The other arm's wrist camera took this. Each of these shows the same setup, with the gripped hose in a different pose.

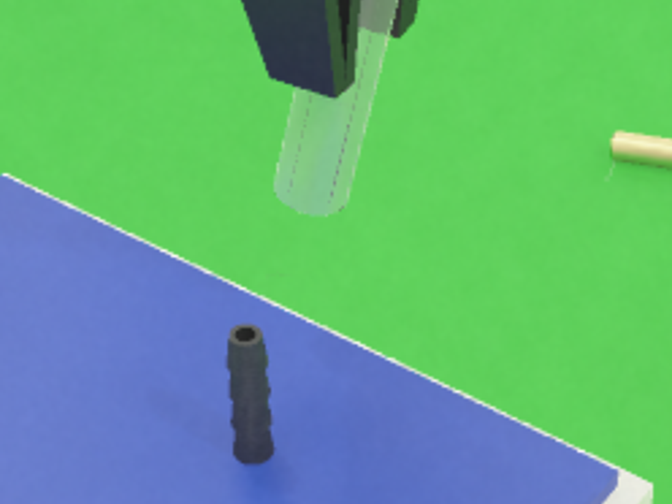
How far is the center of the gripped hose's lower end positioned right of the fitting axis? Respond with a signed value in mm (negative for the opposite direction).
8.5

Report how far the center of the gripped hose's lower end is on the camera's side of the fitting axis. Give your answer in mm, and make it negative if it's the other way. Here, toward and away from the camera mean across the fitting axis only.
-22.7

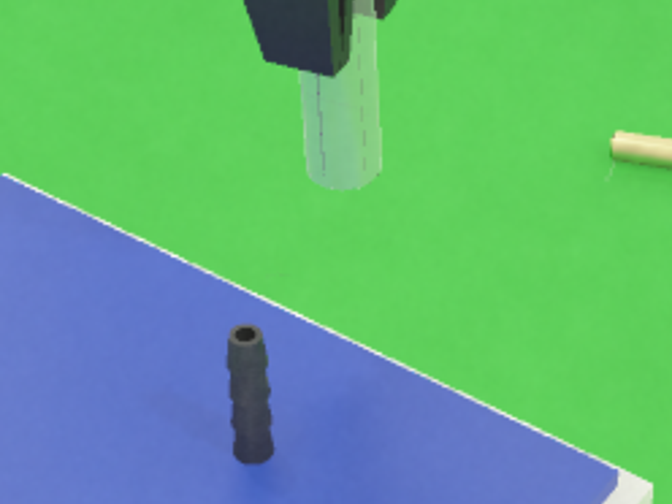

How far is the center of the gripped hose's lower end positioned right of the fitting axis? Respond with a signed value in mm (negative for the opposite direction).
12.5

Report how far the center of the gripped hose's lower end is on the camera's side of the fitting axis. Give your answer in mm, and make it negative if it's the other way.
-26.1

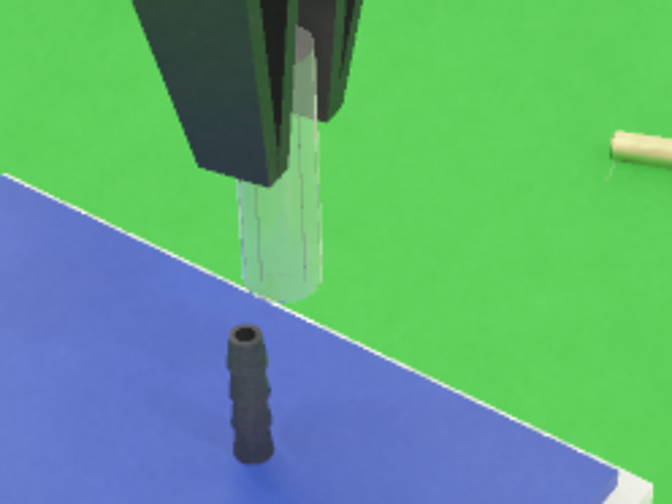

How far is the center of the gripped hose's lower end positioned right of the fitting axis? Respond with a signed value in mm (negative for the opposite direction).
4.7

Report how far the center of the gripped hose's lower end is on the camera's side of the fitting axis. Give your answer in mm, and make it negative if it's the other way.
-8.3

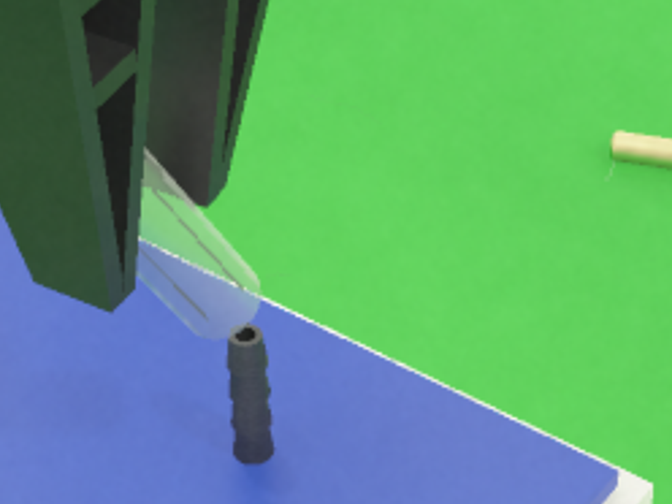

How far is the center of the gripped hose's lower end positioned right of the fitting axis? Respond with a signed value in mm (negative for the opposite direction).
-2.3

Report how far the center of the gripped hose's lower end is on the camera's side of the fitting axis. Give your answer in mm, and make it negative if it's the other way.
3.7
